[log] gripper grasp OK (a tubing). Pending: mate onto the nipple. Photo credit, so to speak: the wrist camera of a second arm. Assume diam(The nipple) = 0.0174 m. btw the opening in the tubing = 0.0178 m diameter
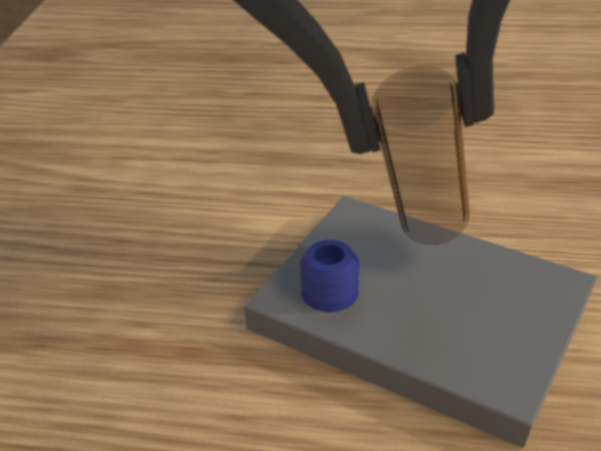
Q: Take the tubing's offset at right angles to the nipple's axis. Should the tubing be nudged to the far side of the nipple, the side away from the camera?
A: No
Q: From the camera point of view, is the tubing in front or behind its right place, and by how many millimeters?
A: Behind, 15 mm
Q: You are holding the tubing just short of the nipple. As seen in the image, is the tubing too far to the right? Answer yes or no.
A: Yes
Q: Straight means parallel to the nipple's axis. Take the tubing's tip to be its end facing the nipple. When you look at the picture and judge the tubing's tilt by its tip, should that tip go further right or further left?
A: The tip should go further left.
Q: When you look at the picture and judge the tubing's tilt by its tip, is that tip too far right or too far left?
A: The tip is too far right.
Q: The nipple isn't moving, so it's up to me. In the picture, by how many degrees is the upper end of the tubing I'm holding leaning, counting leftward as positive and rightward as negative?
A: 11°
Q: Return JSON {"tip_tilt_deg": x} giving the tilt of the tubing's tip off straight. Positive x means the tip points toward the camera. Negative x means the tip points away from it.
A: {"tip_tilt_deg": -18}
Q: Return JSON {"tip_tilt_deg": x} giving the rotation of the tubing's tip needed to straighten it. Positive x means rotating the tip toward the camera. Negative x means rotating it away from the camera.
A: {"tip_tilt_deg": 18}
